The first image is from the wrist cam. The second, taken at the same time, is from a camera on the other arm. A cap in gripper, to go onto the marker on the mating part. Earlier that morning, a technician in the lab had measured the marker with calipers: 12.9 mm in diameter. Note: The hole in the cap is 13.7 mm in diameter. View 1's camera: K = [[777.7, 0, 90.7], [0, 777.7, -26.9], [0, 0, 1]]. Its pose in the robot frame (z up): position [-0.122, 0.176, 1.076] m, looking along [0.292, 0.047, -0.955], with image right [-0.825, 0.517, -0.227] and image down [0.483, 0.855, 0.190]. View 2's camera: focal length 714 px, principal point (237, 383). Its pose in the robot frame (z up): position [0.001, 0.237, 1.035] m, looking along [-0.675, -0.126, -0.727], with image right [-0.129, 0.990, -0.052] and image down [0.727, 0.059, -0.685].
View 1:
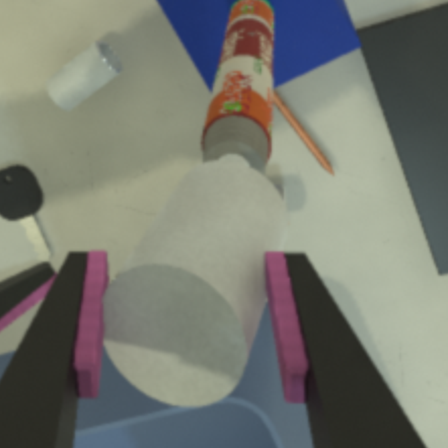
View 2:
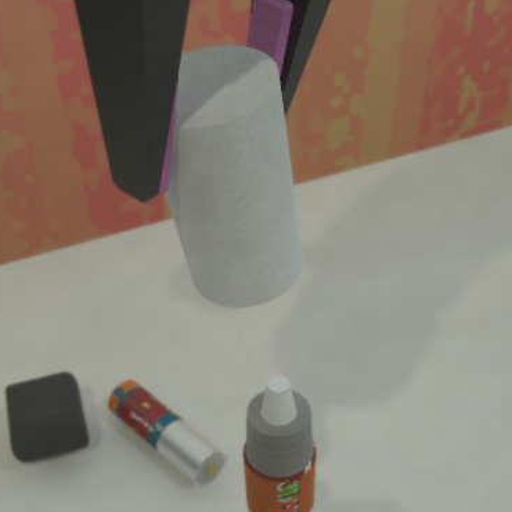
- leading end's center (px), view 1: (229, 214)
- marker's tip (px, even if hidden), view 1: (230, 187)
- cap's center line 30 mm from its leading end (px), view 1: (172, 331)
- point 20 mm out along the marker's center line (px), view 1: (223, 246)
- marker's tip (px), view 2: (278, 383)
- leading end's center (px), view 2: (247, 267)
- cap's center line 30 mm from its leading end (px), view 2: (208, 91)
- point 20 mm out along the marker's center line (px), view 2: (276, 294)
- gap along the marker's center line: 21.8 mm
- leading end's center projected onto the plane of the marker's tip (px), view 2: (252, 365)
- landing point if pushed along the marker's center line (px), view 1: (236, 154)
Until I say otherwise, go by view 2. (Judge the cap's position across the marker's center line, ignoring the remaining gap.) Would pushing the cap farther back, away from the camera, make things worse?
Yes
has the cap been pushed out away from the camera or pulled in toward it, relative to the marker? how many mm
pushed out away from the camera, 4.7 mm
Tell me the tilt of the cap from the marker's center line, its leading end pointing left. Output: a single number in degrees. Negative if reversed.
-7
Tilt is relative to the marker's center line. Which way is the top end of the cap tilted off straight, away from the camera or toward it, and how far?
Toward the camera, 7 degrees
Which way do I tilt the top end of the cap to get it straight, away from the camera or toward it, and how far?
Away from the camera, 7 degrees
